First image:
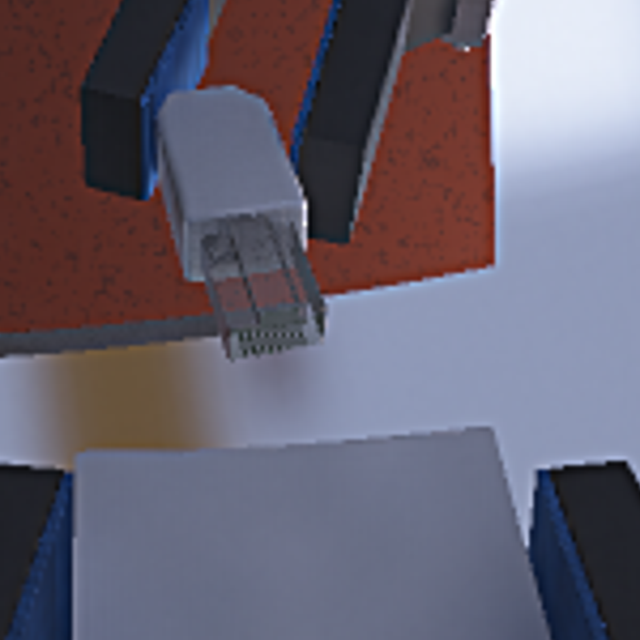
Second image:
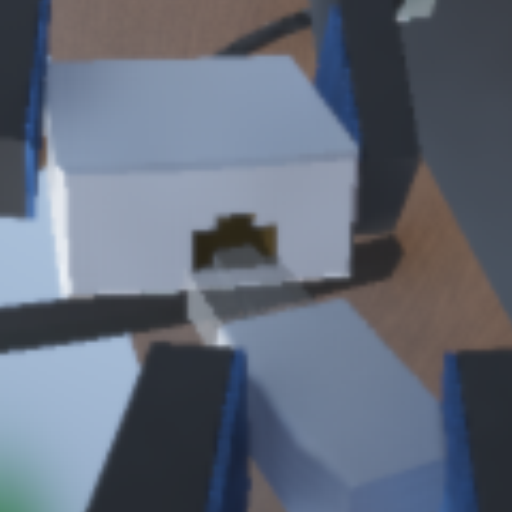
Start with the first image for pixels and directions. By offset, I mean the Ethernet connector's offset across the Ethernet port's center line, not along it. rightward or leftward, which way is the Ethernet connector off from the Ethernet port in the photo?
rightward
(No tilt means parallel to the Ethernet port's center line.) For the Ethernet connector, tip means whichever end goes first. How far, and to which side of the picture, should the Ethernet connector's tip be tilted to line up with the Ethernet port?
10° to the left
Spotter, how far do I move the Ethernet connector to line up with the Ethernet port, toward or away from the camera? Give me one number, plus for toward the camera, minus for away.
-6 mm
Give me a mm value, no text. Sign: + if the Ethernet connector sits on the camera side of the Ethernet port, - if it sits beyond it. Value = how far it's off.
6
